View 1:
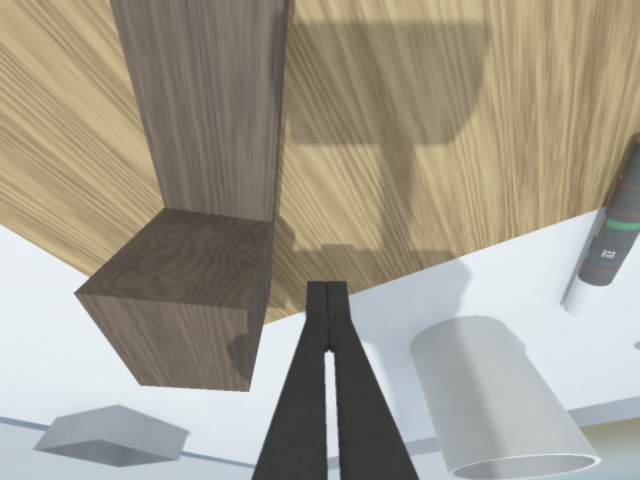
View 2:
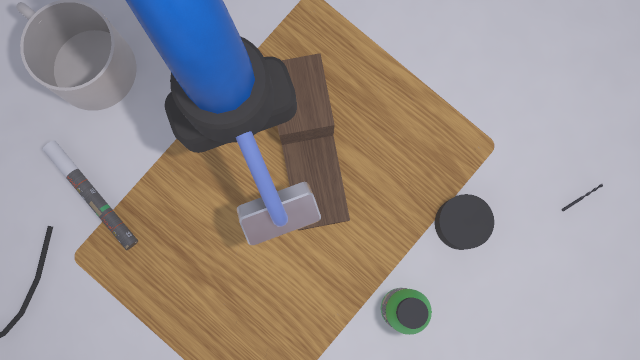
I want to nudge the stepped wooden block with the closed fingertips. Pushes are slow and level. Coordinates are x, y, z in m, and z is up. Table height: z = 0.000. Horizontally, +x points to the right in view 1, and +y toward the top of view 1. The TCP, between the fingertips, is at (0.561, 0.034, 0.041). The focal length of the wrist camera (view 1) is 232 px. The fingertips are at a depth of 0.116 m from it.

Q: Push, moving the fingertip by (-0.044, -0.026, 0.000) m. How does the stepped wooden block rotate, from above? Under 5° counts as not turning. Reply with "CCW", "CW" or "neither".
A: CW

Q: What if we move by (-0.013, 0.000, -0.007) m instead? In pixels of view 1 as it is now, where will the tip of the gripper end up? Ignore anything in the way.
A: (302, 275)

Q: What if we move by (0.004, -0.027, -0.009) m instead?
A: (332, 302)

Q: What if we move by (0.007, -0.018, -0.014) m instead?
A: (337, 287)

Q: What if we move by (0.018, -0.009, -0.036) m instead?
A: (353, 252)

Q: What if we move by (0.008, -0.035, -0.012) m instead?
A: (338, 307)

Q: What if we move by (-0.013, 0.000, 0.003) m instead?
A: (299, 289)

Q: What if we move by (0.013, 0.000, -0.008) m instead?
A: (351, 273)

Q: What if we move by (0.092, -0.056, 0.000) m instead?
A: (466, 342)
